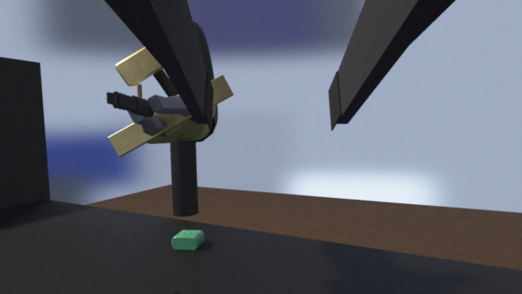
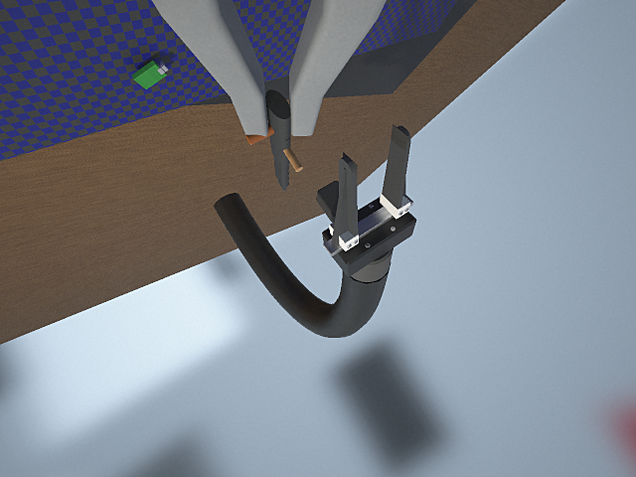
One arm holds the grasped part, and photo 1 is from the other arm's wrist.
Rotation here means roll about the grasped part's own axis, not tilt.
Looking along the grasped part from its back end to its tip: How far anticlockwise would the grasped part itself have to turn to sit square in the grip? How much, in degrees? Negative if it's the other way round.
-26.8
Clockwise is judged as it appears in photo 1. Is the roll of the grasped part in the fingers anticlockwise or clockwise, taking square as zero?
clockwise
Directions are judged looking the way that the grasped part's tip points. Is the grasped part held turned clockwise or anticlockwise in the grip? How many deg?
26.8° anticlockwise
